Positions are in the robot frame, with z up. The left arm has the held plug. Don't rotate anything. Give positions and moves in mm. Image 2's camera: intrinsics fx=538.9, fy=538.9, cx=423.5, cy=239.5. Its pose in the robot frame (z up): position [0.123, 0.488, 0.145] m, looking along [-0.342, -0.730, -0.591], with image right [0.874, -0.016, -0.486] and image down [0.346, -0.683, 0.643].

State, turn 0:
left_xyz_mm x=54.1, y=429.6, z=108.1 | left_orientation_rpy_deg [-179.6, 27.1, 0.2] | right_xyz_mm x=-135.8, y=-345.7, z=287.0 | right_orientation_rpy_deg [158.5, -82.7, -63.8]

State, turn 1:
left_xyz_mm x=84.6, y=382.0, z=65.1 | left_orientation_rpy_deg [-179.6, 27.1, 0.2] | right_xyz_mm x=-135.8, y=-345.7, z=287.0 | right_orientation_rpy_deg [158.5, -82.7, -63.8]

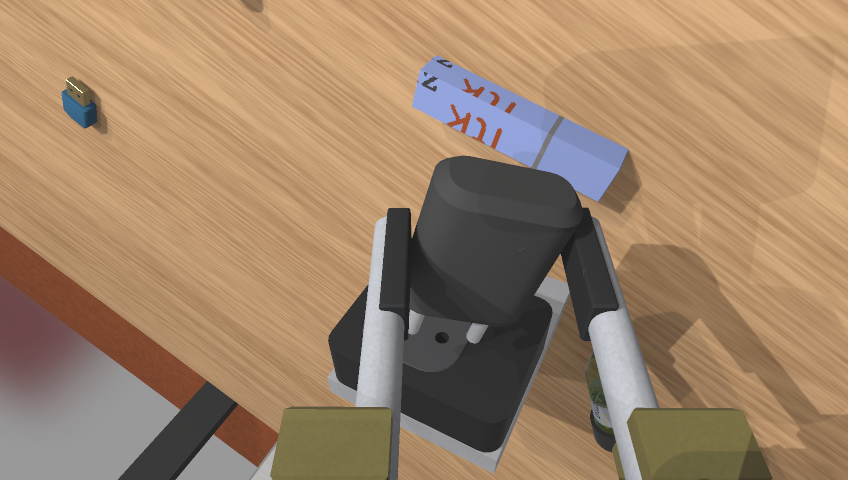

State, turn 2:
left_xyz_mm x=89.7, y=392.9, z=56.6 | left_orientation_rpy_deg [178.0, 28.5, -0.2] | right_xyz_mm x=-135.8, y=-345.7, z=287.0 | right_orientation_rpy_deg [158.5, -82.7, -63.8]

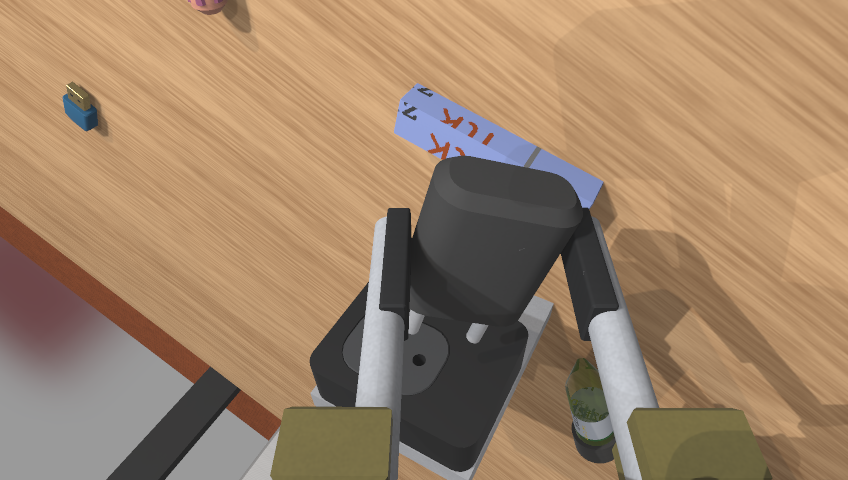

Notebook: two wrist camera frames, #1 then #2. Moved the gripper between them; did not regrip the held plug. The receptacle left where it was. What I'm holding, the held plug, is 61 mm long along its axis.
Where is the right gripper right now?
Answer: x=-135.8, y=-345.7, z=287.0
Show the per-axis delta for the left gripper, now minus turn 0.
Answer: x=35.6, y=-36.7, z=-51.5
